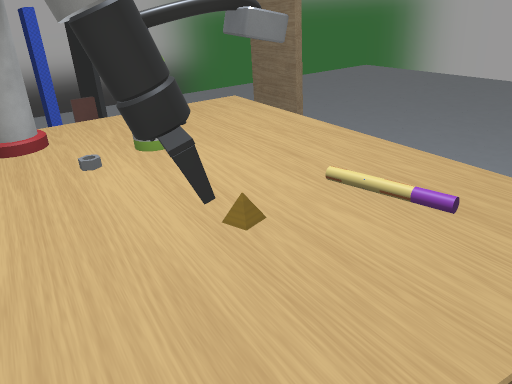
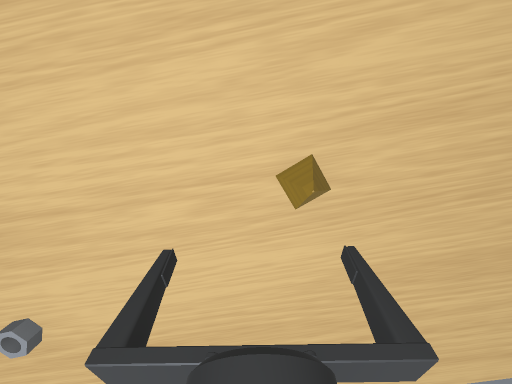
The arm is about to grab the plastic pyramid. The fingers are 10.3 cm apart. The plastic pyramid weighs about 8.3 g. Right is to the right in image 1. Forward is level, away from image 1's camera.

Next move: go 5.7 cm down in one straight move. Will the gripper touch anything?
Yes.
